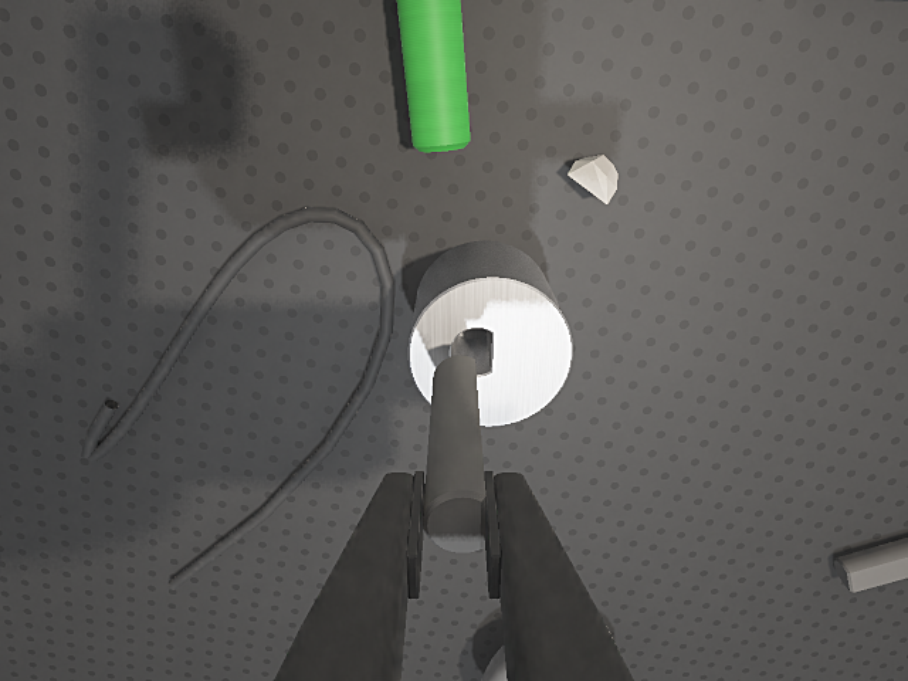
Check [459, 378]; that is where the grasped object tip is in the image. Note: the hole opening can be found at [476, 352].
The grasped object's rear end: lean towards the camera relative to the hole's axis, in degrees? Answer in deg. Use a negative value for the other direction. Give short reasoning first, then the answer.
Tip at [459, 378]
50 mm back along its center line: [461, 474]
If it were straight, that would be at [462, 474]
The difference has a component of 0.3 px nearer to the camera
At about 3.38 px/mm, that's 0.3 / 3.38 = 0.1 mm
Its rear end leans asin(0.1 / 50) = 0° that way
Final answer: 0

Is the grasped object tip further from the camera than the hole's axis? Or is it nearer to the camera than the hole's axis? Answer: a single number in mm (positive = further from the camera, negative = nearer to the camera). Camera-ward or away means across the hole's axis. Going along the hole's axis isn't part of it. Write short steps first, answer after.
Tip at [459, 378], hole at [476, 352]
Gap along the axis ≈ 10.7 mm
Pushed straight in, it lands at [459, 363]
Its miss has a component of 9.5 px further from the camera
Scale that way ≈ 2.67 px/mm
Offset = 9.5 / 2.67 = 3.6 mm
Final answer: 3.6
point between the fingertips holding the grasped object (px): [453, 489]
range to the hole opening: 19.2 cm
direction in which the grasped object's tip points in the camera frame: [0.00, -0.41, 0.91]
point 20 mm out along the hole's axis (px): [479, 380]
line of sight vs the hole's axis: 25 deg
